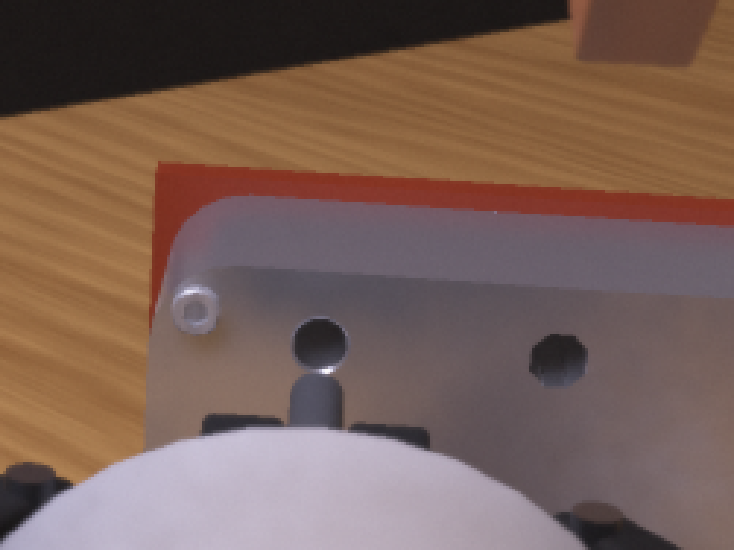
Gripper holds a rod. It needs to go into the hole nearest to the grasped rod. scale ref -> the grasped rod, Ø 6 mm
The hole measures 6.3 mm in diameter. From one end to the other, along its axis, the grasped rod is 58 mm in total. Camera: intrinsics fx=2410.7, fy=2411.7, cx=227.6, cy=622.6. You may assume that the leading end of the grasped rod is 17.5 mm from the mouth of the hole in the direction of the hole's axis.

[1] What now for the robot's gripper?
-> It's lined up and straight, so push it straight in.
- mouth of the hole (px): [320, 345]
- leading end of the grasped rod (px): [316, 397]
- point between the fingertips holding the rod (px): [308, 536]
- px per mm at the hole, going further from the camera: 8.1
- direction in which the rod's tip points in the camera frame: [0.05, -0.44, 0.90]
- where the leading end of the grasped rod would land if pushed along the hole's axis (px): [319, 345]
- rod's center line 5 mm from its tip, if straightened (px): [315, 414]
